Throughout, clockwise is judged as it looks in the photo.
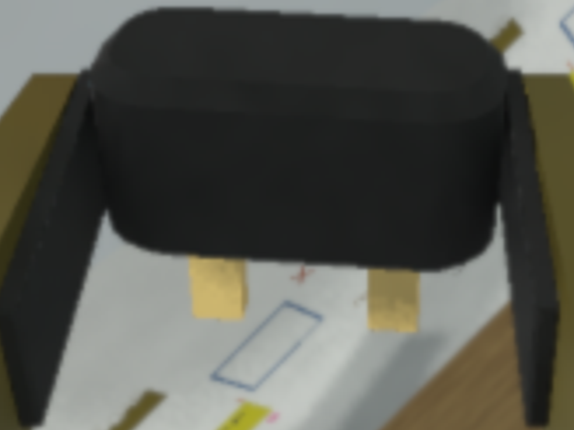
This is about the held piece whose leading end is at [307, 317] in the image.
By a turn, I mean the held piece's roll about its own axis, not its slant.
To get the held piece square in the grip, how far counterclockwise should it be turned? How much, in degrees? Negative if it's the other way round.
5
